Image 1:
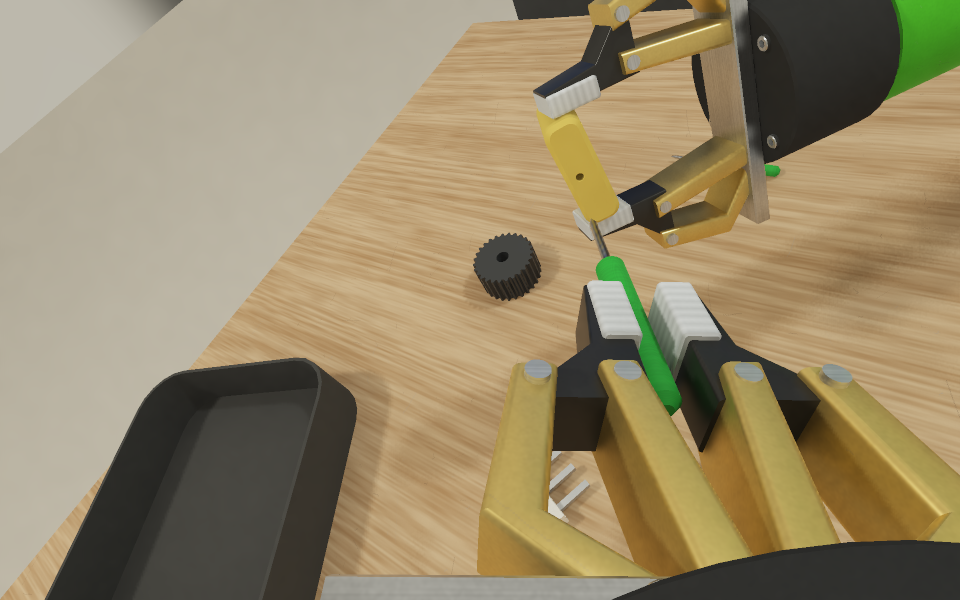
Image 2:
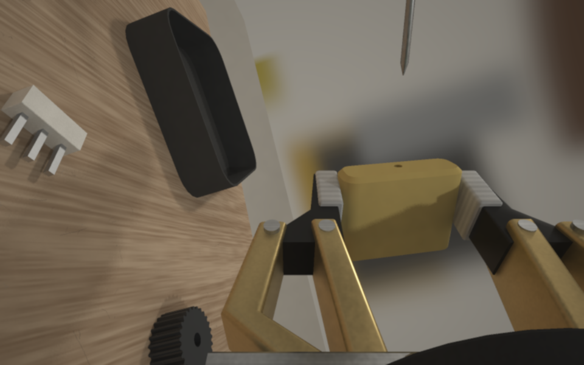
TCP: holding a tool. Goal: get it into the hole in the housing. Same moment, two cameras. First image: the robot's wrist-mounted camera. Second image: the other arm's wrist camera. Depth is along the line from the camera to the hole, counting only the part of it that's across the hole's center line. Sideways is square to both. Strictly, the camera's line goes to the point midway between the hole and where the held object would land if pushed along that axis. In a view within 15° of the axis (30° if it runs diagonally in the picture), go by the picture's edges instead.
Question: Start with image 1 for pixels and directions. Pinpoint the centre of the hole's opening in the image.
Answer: (580, 177)

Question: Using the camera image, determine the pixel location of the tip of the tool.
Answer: (591, 218)

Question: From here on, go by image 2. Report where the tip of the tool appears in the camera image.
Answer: (403, 75)

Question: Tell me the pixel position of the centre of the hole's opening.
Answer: (397, 165)

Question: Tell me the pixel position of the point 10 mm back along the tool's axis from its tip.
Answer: (406, 40)

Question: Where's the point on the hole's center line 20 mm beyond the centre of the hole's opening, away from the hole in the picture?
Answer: (404, 106)

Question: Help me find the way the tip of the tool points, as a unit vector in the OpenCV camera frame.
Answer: [0.03, 0.92, 0.39]

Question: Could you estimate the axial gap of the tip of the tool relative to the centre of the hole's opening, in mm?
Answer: 29.3 mm

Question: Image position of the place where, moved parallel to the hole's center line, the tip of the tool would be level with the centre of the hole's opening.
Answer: (394, 164)

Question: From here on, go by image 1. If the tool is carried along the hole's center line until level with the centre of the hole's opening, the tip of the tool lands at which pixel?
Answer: (576, 180)

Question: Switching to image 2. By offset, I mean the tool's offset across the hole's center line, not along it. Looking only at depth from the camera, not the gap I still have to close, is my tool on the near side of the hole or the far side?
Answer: It's on the far side.

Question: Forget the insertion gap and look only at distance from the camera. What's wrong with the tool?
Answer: Too far from the camera.

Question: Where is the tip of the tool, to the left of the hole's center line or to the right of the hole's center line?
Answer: left

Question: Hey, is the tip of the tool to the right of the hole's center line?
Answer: no

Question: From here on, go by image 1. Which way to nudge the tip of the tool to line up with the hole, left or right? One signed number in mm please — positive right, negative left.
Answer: 1.6

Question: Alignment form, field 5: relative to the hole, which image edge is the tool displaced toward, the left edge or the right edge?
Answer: Left edge
